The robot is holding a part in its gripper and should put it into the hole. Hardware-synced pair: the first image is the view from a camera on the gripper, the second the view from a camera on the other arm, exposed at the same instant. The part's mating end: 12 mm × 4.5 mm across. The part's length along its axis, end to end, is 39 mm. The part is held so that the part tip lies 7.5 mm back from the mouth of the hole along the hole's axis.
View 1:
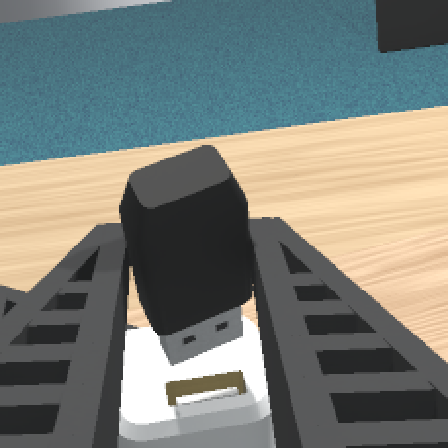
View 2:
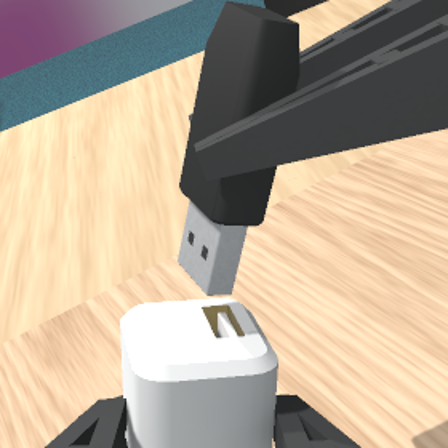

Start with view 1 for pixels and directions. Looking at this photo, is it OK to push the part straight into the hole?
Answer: No. Swing the part's back end 10.5° further from the camera, pivoting on its leading end. Roll it 12.9° clockwise, as seen from its back end. Move the part 3.2 mm nearer to the camera. Then guide it straight in.

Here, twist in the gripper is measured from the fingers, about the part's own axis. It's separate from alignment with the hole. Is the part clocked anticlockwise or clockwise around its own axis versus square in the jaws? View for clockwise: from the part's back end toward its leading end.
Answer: Anticlockwise

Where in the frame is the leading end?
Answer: (202, 340)

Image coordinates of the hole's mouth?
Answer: (205, 388)

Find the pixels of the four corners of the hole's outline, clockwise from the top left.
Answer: (164, 382), (241, 369), (248, 393), (169, 407)

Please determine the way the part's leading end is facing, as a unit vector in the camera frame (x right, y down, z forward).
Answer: [0.06, 0.58, 0.81]

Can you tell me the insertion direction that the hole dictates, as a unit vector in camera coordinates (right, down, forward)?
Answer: [0.04, 0.72, 0.69]

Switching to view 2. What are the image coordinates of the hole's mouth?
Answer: (222, 321)

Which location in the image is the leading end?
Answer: (203, 278)

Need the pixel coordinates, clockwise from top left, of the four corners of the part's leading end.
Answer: (176, 262), (201, 262), (232, 296), (206, 296)

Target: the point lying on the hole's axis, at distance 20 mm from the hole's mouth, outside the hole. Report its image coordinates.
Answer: (226, 201)

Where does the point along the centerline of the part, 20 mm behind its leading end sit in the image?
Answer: (230, 155)

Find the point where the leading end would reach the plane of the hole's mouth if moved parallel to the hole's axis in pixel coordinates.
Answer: (202, 321)

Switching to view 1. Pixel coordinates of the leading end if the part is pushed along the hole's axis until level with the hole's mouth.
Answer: (204, 371)

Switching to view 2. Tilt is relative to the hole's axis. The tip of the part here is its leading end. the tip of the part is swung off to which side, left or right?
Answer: left
